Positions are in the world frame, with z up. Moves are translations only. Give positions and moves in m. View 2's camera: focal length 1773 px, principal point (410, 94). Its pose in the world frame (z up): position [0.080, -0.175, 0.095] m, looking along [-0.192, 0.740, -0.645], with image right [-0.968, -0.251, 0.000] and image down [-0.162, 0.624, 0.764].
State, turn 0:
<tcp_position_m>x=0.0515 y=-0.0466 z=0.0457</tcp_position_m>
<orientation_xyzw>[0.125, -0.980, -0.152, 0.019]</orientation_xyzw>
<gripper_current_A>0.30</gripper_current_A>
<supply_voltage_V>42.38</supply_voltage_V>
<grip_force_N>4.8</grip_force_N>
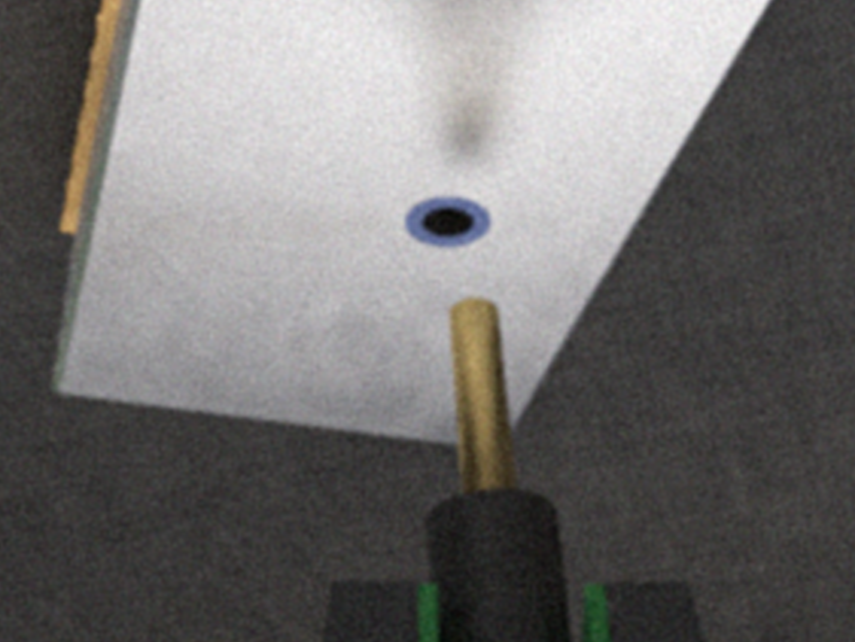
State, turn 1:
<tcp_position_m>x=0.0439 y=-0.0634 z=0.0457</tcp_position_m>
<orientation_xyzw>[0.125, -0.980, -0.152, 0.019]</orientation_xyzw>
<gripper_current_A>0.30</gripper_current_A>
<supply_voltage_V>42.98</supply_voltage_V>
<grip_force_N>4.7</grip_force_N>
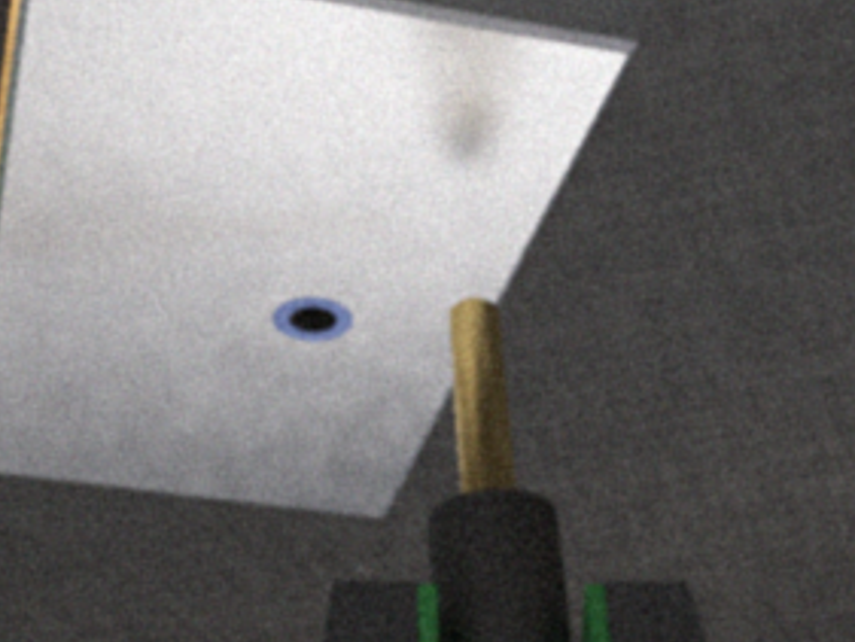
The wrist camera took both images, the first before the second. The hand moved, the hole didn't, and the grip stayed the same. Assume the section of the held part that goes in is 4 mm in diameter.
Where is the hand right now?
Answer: x=0.0439 y=-0.0634 z=0.0457

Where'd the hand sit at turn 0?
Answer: x=0.0515 y=-0.0466 z=0.0457

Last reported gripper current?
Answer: 0.30 A

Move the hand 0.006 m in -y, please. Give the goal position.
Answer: x=0.0439 y=-0.0694 z=0.0457
